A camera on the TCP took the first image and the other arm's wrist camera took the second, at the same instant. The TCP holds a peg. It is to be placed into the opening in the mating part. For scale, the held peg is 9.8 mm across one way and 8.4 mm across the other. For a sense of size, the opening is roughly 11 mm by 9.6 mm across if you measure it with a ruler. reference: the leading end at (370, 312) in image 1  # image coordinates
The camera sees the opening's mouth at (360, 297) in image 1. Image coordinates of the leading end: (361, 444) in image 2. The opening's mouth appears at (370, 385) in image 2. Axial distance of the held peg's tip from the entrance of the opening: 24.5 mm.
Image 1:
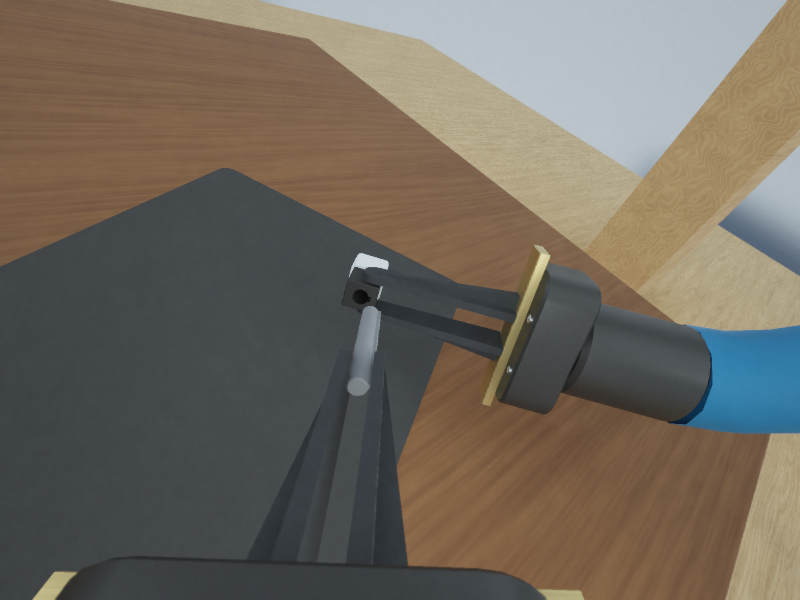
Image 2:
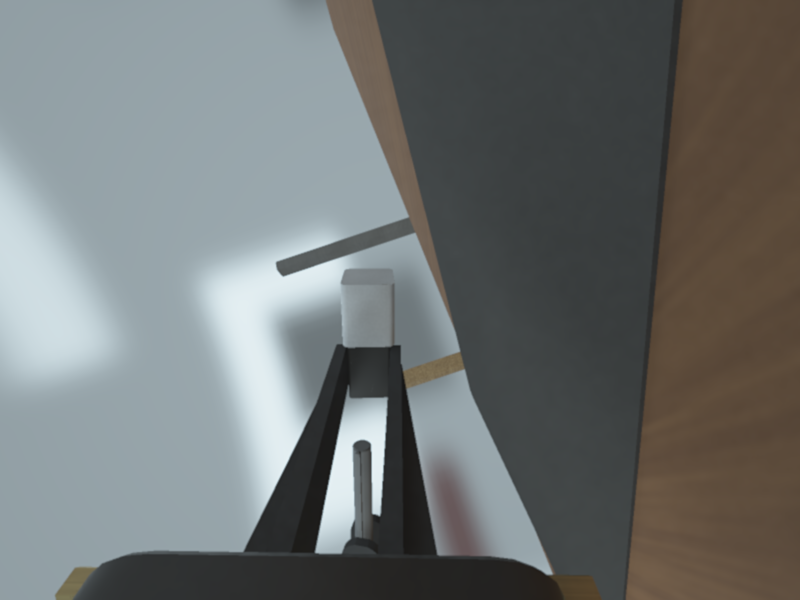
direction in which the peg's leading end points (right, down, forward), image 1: [0.01, -0.40, 0.92]
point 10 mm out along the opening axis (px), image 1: (357, 303)
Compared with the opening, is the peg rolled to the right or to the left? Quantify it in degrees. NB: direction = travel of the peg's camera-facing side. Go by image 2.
left, 18.5°
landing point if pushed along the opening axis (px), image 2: (360, 396)
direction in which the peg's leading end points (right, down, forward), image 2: [0.01, -0.95, -0.30]
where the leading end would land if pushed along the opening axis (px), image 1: (375, 295)
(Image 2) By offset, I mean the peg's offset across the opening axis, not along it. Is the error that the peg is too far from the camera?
No
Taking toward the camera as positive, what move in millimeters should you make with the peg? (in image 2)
-8.0 mm
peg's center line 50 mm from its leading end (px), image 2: (364, 533)
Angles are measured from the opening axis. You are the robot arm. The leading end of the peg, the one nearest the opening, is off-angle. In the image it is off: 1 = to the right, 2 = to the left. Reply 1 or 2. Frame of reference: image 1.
2
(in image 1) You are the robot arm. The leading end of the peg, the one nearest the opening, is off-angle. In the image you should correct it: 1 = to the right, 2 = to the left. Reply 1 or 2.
1
